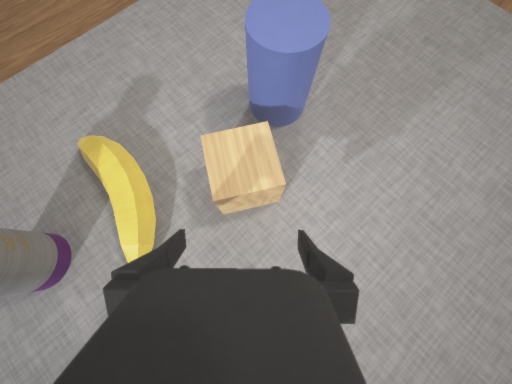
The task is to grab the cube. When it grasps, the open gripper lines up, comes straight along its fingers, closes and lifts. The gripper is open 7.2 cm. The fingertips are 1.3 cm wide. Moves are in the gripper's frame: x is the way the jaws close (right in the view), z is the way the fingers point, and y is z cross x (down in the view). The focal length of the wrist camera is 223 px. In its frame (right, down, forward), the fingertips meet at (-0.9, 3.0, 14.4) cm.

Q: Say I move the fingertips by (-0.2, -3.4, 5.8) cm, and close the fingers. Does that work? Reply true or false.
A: true

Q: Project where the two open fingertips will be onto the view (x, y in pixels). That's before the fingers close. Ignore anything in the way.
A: (201, 171) and (285, 171)

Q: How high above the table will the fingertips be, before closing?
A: 3.2 cm

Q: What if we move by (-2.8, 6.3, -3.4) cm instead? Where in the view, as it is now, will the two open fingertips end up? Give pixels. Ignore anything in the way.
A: (126, 366) and (253, 367)

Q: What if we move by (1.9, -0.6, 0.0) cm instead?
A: (215, 229) and (328, 230)

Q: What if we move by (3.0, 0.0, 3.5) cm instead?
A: (236, 218) and (327, 219)
